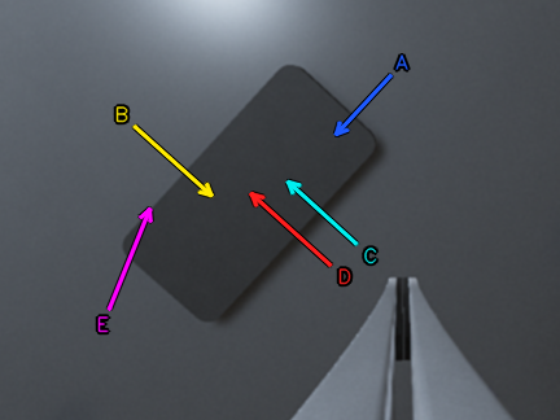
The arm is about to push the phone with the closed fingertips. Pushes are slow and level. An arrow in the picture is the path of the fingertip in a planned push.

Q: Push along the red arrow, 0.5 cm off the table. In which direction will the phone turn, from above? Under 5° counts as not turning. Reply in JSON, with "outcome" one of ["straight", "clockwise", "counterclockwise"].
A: {"outcome": "straight"}
